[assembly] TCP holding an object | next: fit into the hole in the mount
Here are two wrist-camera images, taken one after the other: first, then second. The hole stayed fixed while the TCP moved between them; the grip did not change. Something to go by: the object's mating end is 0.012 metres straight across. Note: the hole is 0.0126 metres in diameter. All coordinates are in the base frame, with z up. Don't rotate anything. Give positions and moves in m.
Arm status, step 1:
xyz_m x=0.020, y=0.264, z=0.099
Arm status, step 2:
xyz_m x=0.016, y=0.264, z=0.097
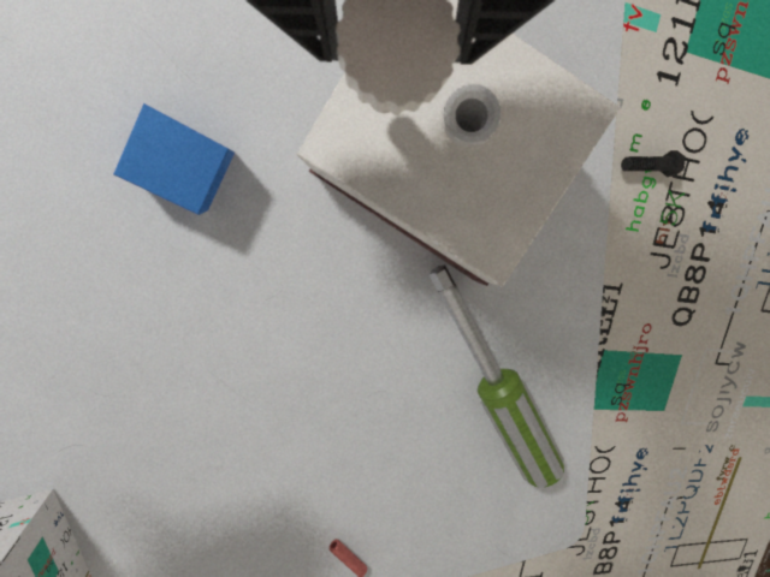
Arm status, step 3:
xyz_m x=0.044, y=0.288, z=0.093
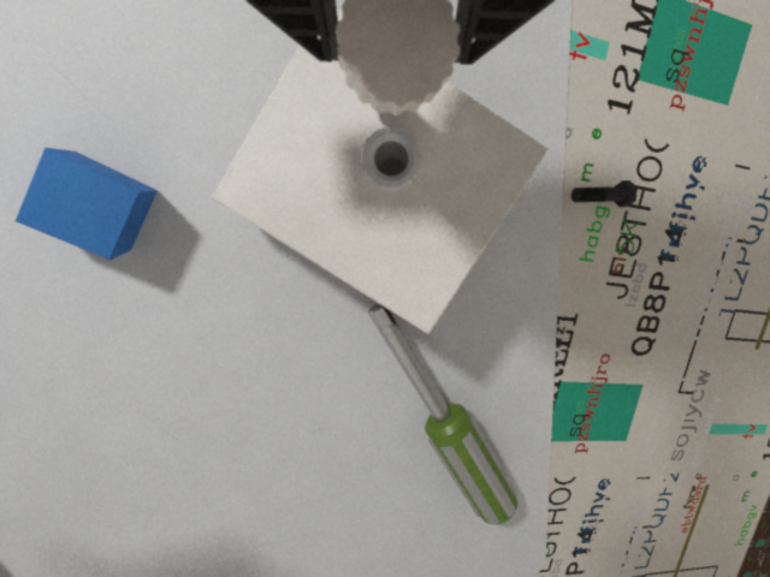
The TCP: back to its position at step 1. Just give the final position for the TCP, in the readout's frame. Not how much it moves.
x=0.020, y=0.264, z=0.099
